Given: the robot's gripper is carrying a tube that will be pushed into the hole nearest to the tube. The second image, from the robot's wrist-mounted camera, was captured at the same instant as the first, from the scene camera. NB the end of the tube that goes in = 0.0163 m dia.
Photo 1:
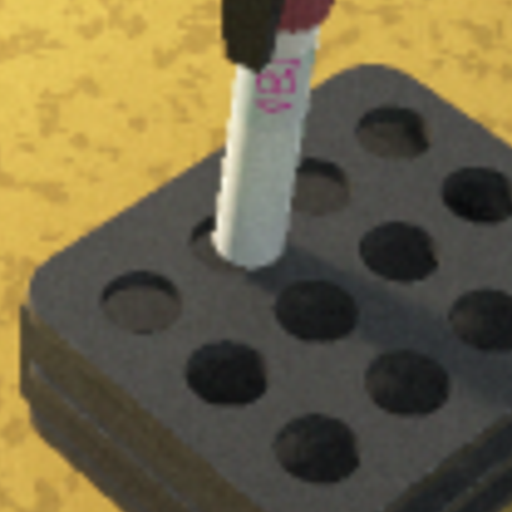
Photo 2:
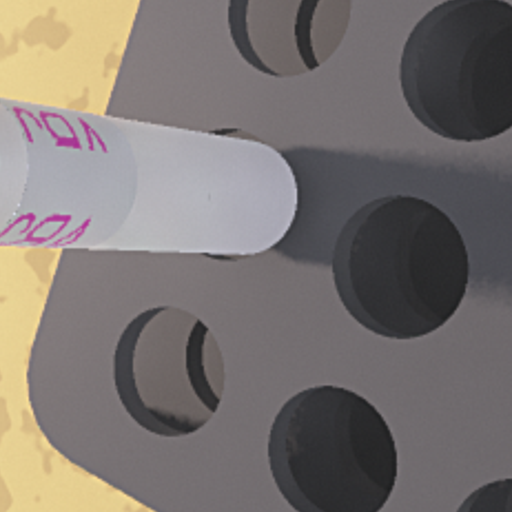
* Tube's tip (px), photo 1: [248, 244]
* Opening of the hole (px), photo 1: [230, 243]
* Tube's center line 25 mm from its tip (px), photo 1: [260, 168]
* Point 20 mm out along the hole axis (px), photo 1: [235, 184]
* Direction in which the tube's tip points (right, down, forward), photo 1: [-0.04, 0.67, 0.74]
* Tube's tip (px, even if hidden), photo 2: [248, 197]
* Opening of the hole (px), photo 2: [226, 194]
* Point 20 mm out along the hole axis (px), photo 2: [154, 192]
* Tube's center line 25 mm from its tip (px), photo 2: [159, 188]
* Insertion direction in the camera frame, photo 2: [0.60, 0.03, 0.80]
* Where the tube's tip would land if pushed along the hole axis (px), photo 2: [256, 198]
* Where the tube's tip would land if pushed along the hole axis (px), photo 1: [248, 251]

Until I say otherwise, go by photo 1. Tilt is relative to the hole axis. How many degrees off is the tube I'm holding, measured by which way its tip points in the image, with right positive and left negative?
-1.7°

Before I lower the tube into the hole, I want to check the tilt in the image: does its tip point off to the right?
No

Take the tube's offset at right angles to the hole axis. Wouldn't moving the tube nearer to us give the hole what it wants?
No

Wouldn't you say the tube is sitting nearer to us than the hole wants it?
Yes

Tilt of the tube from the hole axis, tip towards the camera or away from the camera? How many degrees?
1.4° towards
